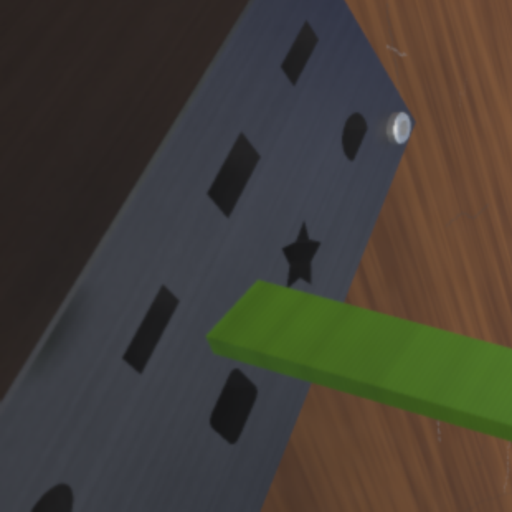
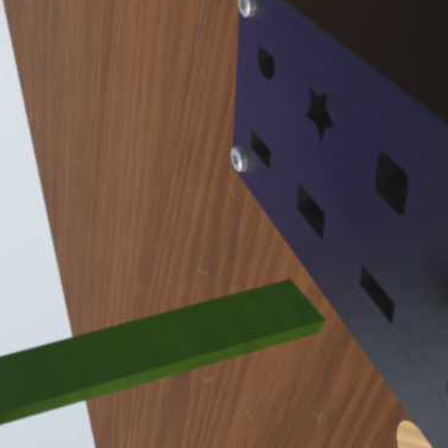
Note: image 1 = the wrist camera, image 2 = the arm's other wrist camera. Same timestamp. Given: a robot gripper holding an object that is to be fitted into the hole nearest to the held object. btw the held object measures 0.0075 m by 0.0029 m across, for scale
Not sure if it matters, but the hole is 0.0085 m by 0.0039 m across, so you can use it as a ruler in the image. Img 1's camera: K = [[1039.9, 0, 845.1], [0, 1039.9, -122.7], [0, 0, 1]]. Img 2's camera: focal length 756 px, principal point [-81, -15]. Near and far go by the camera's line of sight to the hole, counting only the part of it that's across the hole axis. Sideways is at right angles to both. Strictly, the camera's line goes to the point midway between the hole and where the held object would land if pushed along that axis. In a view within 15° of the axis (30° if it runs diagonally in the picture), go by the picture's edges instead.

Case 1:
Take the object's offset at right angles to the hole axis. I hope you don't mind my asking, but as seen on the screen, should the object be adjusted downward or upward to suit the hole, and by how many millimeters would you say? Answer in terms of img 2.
Upward, 0.7 mm
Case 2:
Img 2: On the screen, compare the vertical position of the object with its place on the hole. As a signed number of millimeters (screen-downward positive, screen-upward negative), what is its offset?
+0.7 mm
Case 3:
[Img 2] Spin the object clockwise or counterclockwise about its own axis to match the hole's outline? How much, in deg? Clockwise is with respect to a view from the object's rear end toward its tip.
counterclockwise, 11 degrees
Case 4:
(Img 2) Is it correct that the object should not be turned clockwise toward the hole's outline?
Yes
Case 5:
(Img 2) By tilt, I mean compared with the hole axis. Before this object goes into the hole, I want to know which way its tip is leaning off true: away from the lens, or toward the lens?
Away from the lens
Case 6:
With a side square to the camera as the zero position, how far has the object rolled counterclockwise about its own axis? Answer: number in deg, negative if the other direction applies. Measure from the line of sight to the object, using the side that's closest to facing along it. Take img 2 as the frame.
+30
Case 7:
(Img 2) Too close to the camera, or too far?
Too far.
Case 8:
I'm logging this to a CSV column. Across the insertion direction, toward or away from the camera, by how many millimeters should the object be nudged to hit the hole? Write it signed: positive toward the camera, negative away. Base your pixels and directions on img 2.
1.2
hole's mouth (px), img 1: [151, 328]
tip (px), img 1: [236, 315]
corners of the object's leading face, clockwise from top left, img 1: [257, 279], [265, 296], [213, 353], [205, 336]
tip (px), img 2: [305, 304]
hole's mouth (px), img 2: [376, 293]
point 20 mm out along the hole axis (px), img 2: [242, 304]
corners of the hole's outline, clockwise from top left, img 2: [361, 263], [394, 303], [391, 325], [359, 283]
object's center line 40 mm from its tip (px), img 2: [62, 372]
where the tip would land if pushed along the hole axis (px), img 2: [374, 299]
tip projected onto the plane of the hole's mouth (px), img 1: [147, 319]
